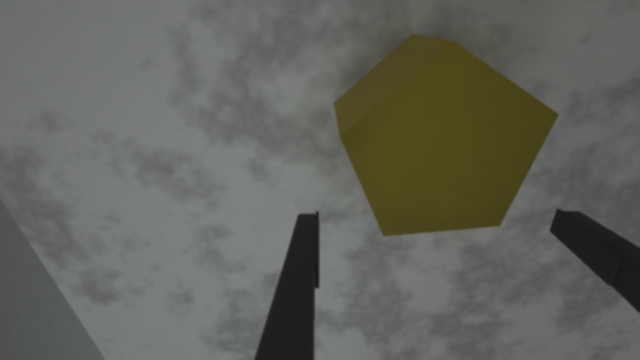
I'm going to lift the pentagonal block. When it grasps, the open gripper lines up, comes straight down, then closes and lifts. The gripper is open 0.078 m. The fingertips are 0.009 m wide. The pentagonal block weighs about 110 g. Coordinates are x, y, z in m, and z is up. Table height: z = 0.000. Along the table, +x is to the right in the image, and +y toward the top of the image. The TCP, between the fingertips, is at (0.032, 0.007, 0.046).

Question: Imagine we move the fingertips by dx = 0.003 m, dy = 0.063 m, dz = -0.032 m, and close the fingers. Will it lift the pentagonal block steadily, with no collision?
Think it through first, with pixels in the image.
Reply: Open fingertips: (328, 11) and (558, 9)
Their height above the table: 0.013 m
Way in: clear.
Between the pads: nothing. They close 0.003 m to the side of it.
Answer: No
